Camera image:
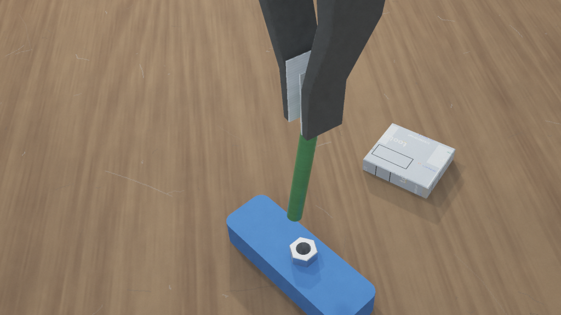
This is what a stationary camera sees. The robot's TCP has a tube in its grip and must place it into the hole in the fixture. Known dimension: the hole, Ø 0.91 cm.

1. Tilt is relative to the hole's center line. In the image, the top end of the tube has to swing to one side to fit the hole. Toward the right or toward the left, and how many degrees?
Toward the left, 8°
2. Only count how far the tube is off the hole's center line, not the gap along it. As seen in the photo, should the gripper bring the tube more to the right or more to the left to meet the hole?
It should bring it more to the right.
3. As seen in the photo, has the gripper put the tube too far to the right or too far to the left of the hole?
It has put it too far to the left.
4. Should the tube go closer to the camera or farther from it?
Farther
